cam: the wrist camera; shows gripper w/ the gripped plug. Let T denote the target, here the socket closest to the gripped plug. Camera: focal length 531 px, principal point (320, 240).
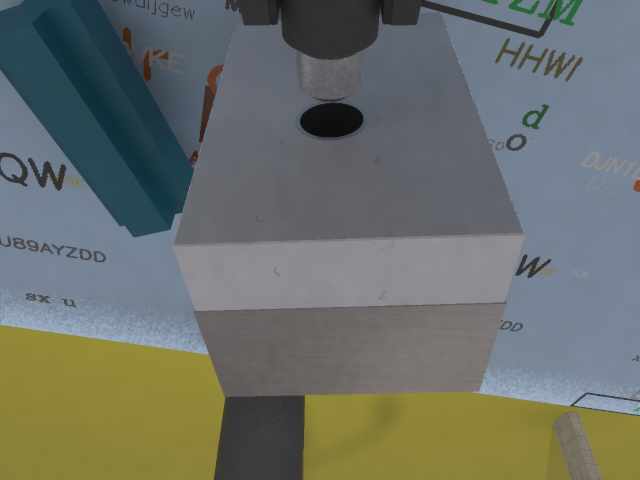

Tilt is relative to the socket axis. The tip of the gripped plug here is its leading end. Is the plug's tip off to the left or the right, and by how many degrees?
The left, 3°
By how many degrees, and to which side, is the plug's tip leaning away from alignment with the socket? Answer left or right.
3 degrees, left
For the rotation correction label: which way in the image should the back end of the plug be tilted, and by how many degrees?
Left, 3°
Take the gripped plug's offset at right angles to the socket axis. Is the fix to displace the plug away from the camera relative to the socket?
No
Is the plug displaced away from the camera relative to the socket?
Yes
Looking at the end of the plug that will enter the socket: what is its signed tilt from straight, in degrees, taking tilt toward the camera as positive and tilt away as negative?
-3°
